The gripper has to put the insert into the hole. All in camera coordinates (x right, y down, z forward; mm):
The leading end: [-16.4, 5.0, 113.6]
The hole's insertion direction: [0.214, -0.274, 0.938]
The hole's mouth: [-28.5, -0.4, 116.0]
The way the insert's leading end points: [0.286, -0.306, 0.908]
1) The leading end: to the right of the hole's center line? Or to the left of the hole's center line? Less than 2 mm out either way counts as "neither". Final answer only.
Right

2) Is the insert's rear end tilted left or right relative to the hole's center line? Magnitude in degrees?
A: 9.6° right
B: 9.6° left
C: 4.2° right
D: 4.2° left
D

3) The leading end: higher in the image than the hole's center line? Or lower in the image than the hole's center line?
Lower

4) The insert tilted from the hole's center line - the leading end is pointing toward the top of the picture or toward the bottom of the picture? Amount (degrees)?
Up, 2.3°
